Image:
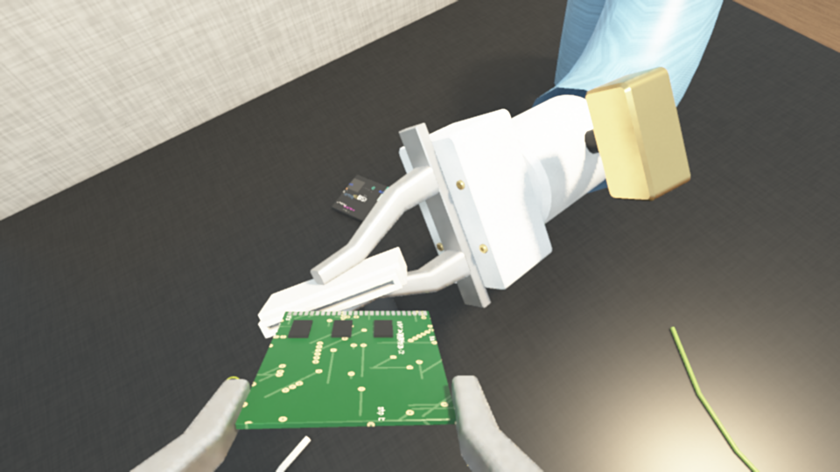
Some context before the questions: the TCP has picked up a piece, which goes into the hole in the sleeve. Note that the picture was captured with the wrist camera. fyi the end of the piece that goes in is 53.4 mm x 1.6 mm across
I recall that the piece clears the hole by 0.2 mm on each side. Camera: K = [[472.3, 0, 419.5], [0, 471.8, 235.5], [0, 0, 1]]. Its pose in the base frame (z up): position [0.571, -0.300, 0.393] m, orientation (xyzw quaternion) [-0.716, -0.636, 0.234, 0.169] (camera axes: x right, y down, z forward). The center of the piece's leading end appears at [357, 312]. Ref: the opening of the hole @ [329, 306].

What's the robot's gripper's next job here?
Tilt the piece's tail end 3° left, pivoting on its leading end. Roll it 23° counterclockwise, as seen from its tail end. Move the piece 11.0 mm left and 4.3 mm away from the camera. Then guide it straight in.
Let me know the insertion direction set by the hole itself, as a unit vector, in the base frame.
[-0.76, -0.05, -0.65]
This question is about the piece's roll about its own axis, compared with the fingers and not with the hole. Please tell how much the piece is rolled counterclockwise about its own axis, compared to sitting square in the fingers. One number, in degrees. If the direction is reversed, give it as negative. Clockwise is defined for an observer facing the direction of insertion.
-2
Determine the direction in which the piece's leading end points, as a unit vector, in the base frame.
[-0.75, -0.11, -0.65]
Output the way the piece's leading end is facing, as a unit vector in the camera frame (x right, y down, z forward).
[-0.09, -0.26, 0.96]
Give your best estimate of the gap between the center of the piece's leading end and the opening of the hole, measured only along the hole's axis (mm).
8.0
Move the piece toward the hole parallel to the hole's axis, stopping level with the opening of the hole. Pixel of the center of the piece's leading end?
[359, 304]
